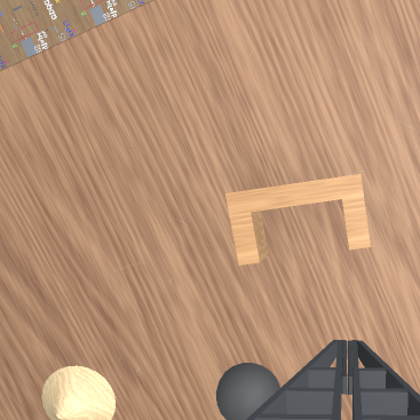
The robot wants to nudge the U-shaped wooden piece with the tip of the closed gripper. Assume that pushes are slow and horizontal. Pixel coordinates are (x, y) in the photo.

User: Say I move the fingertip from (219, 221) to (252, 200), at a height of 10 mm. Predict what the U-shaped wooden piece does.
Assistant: It slides, and turns clockwise by about 10° (seen from above).
